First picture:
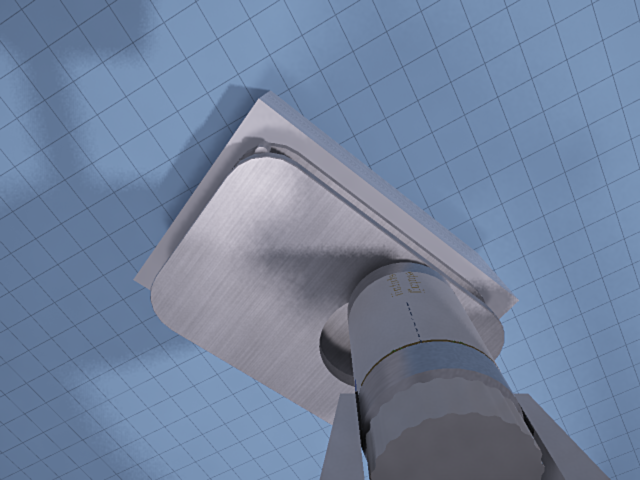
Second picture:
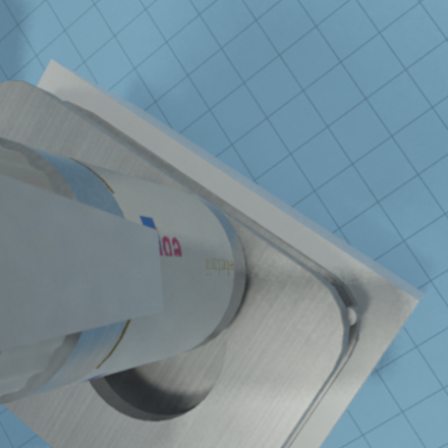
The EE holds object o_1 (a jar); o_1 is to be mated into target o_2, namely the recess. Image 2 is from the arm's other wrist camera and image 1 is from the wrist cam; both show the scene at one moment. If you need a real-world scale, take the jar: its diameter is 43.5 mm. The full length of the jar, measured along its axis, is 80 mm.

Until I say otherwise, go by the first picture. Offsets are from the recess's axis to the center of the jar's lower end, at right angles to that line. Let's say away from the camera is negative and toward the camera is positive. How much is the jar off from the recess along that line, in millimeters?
+14.2 mm
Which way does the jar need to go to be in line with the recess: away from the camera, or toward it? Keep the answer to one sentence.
It needs to go away from the camera.
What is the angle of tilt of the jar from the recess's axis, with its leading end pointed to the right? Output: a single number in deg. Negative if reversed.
1
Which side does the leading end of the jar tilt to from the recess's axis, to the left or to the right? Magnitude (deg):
right, 1°
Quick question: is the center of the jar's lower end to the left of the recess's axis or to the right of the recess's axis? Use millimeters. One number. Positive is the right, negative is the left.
14.5
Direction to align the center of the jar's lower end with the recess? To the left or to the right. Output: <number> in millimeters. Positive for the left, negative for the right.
14.5
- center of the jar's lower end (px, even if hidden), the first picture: (400, 309)
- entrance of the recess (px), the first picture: (374, 344)
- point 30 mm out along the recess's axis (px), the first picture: (385, 393)
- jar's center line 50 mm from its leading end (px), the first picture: (428, 394)
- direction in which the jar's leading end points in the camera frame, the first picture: [0.00, -0.37, 0.93]
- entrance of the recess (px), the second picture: (149, 338)
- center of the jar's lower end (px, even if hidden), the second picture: (173, 272)
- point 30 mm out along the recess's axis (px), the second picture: (82, 352)
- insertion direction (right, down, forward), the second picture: [0.26, 0.00, 0.97]
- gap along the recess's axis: 1.6 mm
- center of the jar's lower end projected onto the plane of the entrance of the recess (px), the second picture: (176, 272)
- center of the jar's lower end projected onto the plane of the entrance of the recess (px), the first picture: (400, 307)
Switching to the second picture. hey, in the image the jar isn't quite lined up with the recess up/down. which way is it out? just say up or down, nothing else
up
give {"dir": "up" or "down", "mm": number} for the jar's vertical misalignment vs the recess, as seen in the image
{"dir": "up", "mm": 17.4}
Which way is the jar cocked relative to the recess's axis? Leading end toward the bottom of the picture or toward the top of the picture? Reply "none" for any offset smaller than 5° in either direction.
none
